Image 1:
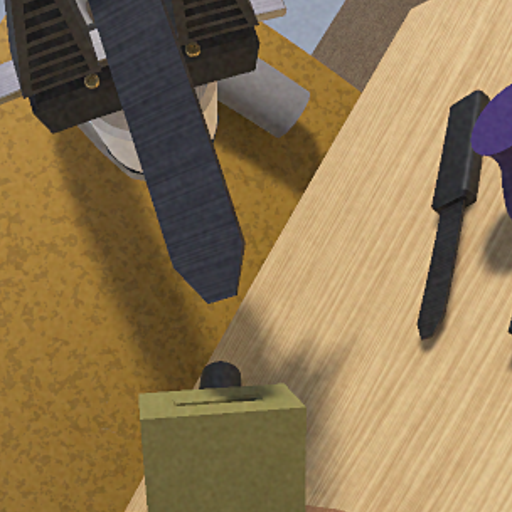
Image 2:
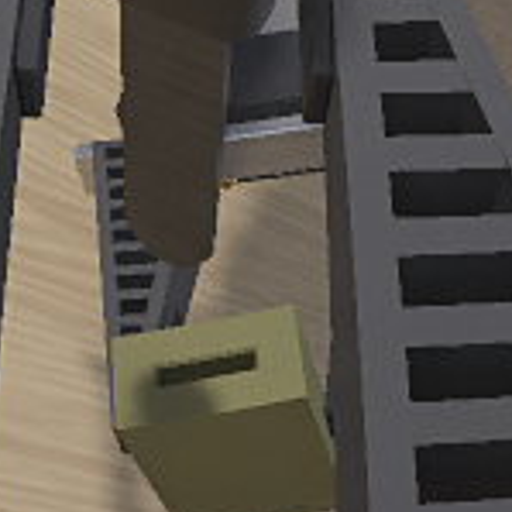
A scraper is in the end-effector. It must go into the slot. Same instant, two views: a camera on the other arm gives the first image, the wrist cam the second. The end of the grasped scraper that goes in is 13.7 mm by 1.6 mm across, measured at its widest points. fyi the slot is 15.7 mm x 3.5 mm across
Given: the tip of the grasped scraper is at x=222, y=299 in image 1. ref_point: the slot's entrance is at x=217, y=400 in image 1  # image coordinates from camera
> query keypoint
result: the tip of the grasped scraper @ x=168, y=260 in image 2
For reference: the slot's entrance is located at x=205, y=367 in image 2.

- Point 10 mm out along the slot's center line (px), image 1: x=215, y=348
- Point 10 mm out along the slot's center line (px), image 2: x=191, y=336
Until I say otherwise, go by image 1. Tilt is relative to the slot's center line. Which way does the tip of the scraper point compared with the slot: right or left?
Right
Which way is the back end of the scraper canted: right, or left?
It's canted left.
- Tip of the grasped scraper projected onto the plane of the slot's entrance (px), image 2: x=198, y=327
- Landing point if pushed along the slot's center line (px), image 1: x=226, y=411
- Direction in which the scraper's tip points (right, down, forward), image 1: [0.30, 0.94, 0.15]
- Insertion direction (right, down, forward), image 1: [0.04, 0.96, 0.29]
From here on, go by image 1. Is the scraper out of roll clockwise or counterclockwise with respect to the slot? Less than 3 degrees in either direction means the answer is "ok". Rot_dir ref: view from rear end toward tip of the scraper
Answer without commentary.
Clockwise
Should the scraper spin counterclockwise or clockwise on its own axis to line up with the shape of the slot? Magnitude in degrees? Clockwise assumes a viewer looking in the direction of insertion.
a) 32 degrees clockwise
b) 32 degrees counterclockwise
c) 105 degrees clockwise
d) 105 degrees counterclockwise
b
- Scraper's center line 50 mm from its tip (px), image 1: x=138, y=41
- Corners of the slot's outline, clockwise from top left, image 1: x=176, y=400, x=256, y=394, x=260, y=399, x=177, y=405
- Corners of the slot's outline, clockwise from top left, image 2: x=156, y=367, x=253, y=349, x=256, y=367, x=157, y=385
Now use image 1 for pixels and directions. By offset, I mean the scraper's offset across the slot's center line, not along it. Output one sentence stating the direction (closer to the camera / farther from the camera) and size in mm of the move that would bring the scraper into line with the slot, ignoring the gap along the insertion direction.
Move it 7.9 mm farther from the camera.
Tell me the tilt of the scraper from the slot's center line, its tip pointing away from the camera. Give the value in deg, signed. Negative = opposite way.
-7
